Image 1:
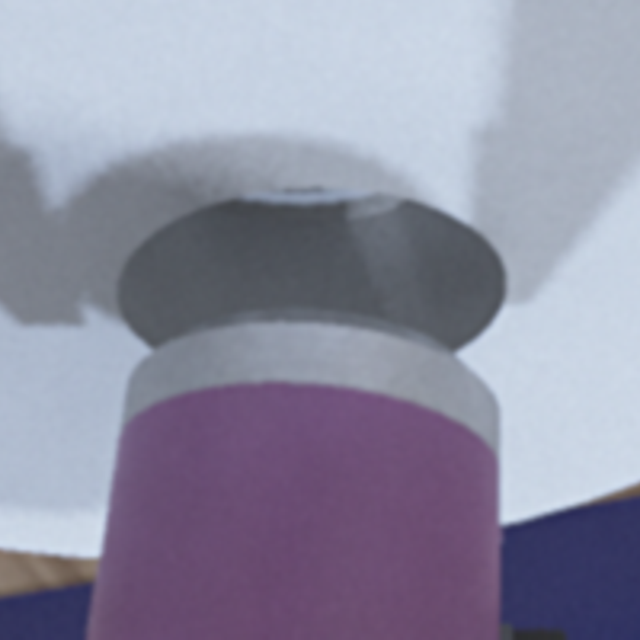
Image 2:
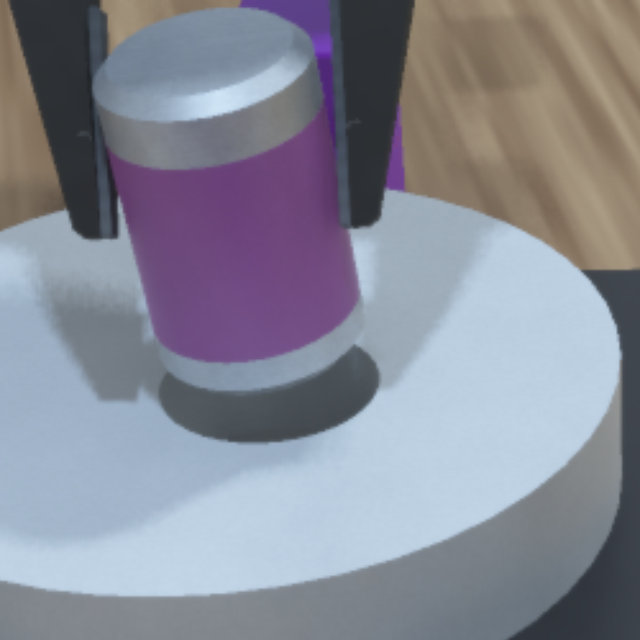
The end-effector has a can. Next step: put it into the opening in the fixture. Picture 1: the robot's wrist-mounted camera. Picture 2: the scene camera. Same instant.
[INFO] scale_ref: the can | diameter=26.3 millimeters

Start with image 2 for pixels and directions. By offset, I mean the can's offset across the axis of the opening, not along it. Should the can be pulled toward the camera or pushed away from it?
pushed
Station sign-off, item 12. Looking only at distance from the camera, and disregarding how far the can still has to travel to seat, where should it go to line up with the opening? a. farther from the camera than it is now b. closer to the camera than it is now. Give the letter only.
a
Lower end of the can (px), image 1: [315, 382]
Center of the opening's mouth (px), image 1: [313, 296]
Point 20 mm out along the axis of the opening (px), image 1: [318, 567]
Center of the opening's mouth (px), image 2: [269, 384]
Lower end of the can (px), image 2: [264, 345]
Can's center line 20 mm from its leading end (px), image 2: [233, 206]
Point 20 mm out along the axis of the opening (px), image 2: [255, 243]
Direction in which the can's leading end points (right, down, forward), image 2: [0.15, 0.78, 0.61]
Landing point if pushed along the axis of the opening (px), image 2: [269, 388]
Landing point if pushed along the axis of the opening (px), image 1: [314, 303]
